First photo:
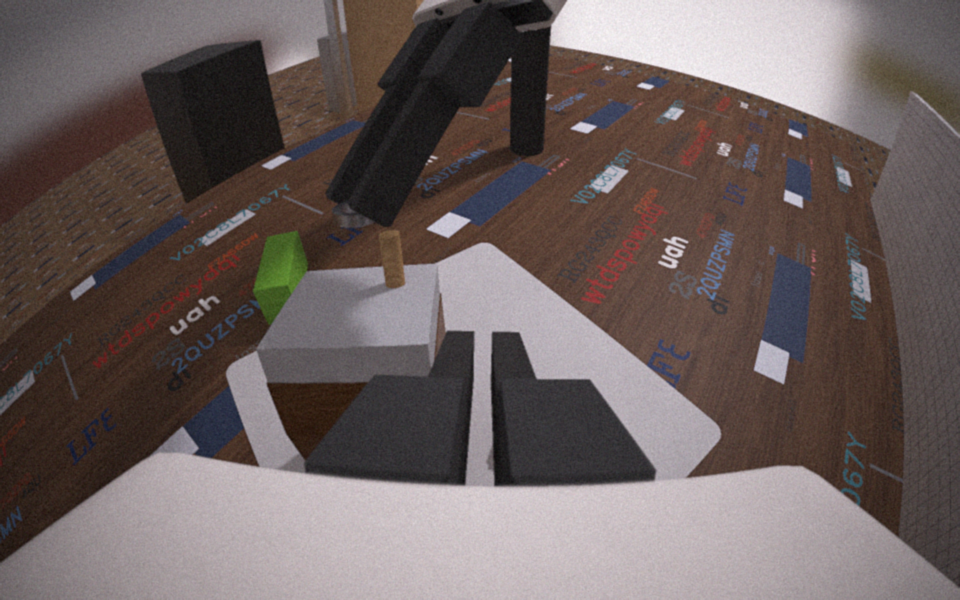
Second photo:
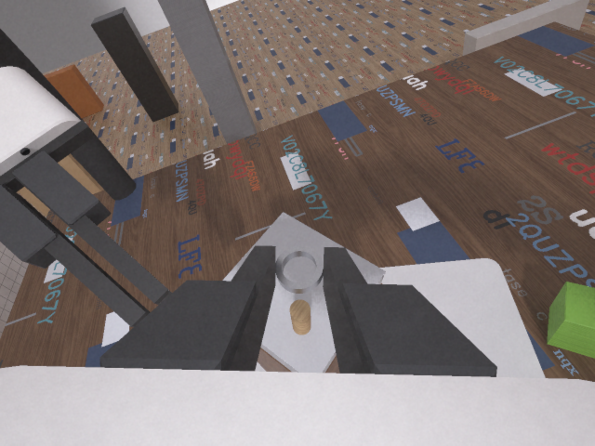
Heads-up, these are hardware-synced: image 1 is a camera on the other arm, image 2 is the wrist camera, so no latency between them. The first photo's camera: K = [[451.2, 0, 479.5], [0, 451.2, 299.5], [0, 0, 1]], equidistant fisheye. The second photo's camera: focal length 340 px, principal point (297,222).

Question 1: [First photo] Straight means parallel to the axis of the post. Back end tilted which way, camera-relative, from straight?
Toward the camera.

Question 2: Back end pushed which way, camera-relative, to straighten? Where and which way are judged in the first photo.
Away from the camera.

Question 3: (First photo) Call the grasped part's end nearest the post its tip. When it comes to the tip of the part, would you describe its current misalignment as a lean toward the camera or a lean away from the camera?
Away

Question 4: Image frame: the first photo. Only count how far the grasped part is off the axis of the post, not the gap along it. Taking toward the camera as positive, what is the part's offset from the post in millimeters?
5.4 mm

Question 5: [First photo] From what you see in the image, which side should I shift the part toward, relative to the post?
The right

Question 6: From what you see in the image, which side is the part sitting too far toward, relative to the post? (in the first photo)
The left
